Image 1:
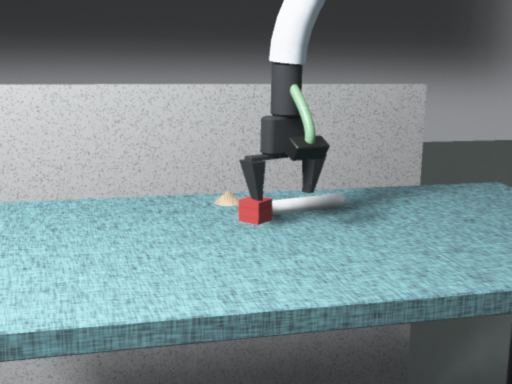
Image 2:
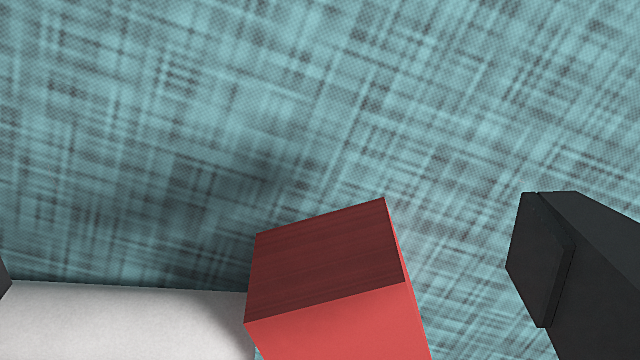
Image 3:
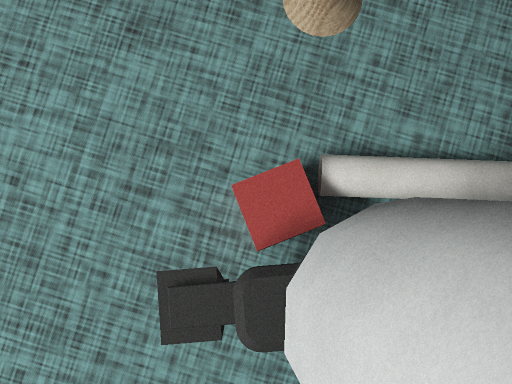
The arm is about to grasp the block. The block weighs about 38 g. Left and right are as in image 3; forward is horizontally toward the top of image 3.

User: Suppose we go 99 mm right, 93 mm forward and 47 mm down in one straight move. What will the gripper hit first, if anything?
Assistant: The block
